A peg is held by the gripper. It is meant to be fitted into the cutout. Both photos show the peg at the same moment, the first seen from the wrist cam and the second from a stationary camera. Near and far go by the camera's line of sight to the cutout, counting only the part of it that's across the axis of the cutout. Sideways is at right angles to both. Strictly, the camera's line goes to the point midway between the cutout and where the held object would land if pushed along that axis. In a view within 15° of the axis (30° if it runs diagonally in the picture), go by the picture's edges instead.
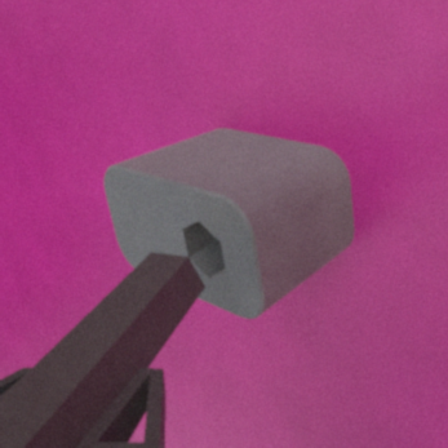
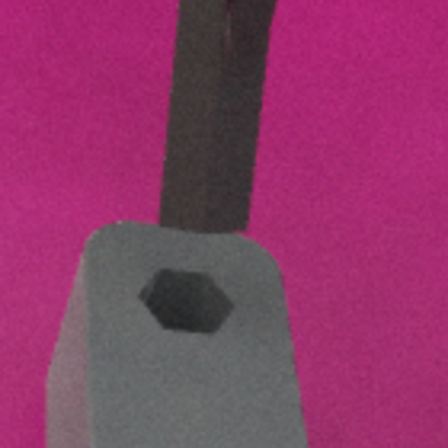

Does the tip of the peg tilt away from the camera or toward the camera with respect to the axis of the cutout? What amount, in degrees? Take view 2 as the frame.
Toward, 29°
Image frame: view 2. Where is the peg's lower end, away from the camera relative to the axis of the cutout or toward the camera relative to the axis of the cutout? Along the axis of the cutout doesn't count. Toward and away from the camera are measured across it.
Away
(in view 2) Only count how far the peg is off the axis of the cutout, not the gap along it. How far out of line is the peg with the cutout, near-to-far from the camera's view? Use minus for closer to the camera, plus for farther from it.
+5.1 mm
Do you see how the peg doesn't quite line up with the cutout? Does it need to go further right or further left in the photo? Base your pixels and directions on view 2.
It needs to go further right.
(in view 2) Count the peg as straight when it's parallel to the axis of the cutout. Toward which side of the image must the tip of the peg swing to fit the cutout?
Left
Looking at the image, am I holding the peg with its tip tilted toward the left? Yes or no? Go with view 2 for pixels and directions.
No
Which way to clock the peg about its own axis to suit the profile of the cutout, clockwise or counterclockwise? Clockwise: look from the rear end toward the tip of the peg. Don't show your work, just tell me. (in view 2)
Clockwise
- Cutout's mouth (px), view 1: (203,250)
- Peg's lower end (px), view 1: (168,282)
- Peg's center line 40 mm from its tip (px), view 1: (54,417)
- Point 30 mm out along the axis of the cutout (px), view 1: (85,317)
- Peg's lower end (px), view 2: (202,223)
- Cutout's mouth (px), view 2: (186,301)
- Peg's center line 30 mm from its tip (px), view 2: (220,47)
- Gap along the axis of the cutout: 13.9 mm
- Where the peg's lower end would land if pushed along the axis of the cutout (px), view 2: (181,278)
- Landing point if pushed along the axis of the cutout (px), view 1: (217,253)
